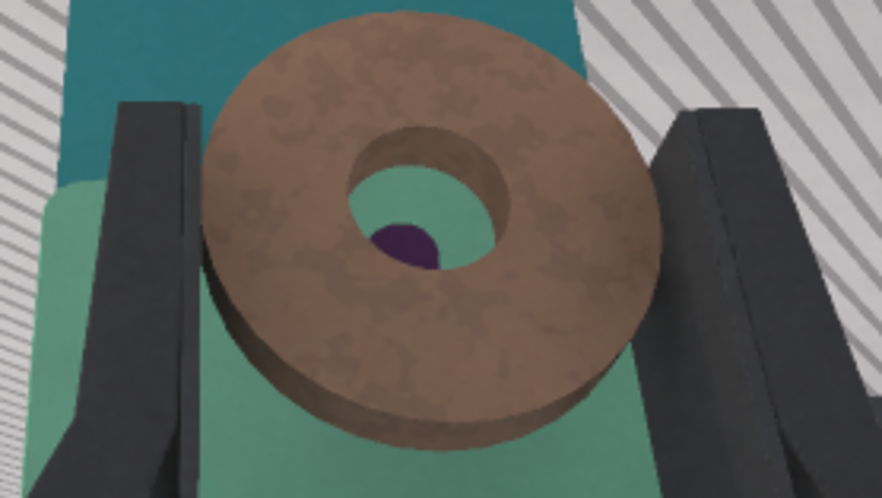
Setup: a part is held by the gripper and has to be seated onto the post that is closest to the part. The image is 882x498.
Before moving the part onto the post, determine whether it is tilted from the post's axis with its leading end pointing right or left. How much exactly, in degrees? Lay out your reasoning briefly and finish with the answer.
Leading end at (417, 233)
10 mm back along its center line: (433, 180)
If it were straight, that would be at (411, 186)
The difference has a component of 22.3 px right
At about 11.54 px/mm, that's 22.3 / 11.54 = 1.9 mm
Its tail end leans asin(1.9 / 10) = 11° that way, so its leading end points left
=> 11 degrees left

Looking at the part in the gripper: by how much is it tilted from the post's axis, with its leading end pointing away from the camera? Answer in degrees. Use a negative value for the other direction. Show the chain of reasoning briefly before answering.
Leading end at (417, 233)
10 mm back along its center line: (433, 180)
If it were straight, that would be at (411, 186)
The difference has a component of 4.6 px farther from the camera
At about 10.4 px/mm, that's 4.6 / 10.4 = 0.4 mm
Its tail end leans asin(0.4 / 10) = 2° that way, so its leading end points closer to the camera
=> -2
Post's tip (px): (400, 258)
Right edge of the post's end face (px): (439, 254)
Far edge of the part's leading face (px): (391, 54)
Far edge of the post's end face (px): (396, 223)
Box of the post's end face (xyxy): [362, 222, 439, 294]
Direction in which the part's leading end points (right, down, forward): [-0.02, 0.61, 0.79]
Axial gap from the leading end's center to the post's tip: 5.3 mm
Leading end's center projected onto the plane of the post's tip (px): (419, 255)
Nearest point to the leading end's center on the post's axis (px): (397, 235)
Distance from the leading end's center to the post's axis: 1.8 mm
